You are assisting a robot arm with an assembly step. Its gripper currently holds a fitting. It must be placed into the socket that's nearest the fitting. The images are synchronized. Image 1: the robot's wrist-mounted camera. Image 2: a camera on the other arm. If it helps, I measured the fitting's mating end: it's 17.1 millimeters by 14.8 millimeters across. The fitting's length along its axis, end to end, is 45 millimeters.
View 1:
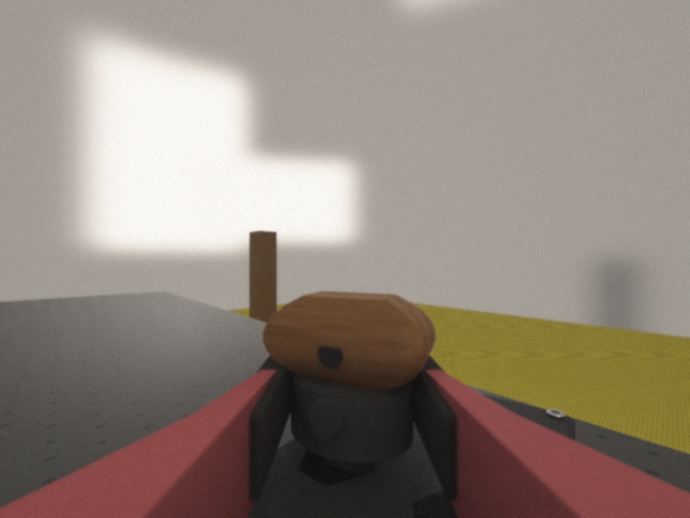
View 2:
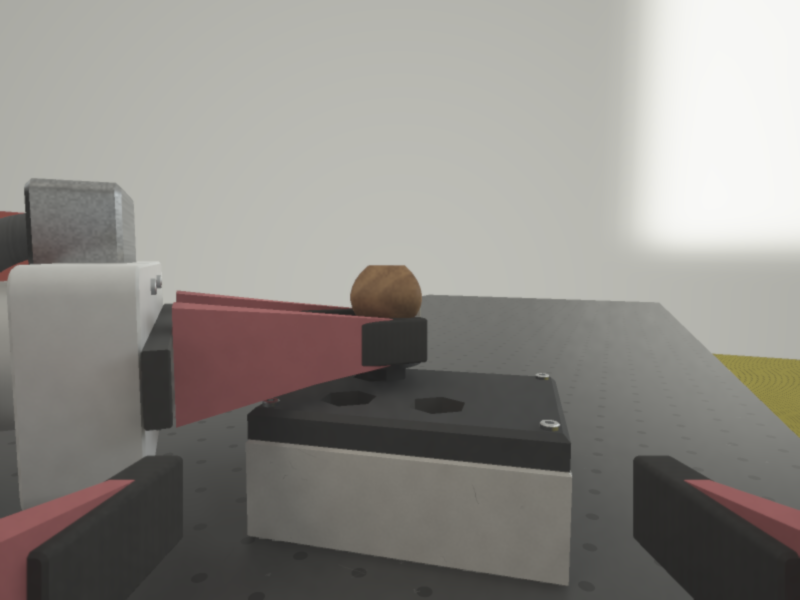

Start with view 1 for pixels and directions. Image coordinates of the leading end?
(350, 452)
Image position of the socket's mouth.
(332, 460)
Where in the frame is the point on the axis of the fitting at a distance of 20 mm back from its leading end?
(350, 382)
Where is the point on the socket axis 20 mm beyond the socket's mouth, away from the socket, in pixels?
(332, 387)
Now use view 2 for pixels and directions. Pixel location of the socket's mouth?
(376, 375)
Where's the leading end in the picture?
(387, 376)
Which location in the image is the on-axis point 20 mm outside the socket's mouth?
(376, 327)
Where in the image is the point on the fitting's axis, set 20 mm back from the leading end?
(387, 327)
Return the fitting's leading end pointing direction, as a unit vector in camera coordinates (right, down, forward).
[0.00, 1.00, 0.08]
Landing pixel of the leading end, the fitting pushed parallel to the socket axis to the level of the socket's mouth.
(387, 377)
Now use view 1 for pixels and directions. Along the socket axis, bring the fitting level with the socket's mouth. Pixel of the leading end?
(350, 454)
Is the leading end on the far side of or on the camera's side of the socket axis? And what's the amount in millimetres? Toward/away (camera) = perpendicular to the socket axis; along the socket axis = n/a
3 mm to the far side
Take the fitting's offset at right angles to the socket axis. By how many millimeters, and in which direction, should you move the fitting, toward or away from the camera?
3 mm toward the camera
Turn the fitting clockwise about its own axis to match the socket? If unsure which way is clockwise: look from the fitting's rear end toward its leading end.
Yes
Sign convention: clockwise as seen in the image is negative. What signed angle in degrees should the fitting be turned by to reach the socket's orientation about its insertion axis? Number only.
-14.4
